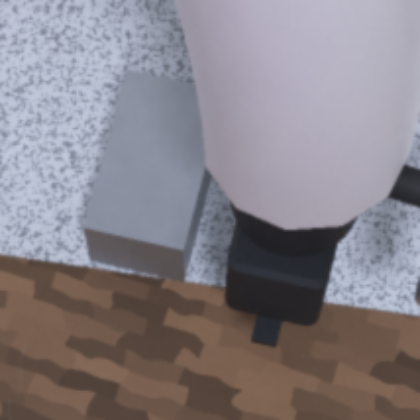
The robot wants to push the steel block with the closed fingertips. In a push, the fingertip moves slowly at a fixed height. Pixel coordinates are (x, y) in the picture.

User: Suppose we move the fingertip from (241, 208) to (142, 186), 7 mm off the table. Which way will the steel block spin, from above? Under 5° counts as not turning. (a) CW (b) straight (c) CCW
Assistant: b
